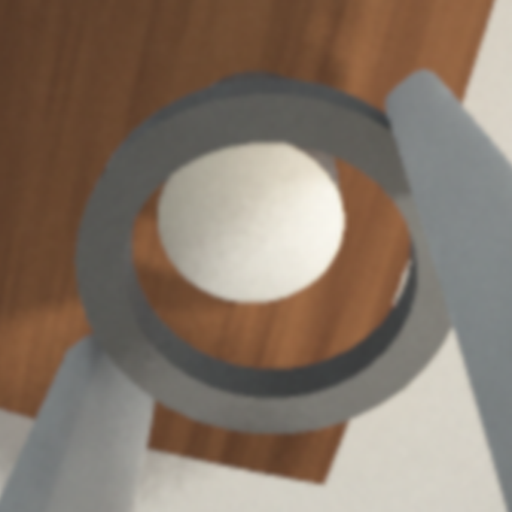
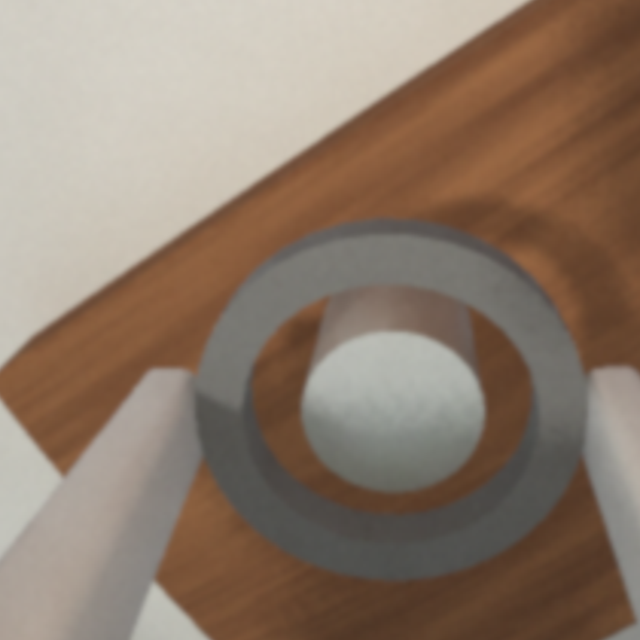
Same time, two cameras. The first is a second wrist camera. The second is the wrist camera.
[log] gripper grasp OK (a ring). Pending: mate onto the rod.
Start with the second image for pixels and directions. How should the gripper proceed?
It's lined up and straight, so push it straight on.
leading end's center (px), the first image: (271, 254)
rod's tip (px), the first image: (249, 223)
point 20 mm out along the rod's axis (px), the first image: (242, 317)
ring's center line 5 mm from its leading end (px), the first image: (270, 275)
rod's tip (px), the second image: (393, 415)
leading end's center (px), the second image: (391, 397)
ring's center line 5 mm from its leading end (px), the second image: (390, 419)
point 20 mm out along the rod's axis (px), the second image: (388, 513)
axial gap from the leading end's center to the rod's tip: 3 mm
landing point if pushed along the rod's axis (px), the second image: (392, 387)
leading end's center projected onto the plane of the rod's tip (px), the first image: (271, 243)
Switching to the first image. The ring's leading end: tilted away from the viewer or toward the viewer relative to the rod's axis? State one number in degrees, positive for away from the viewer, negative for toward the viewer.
0
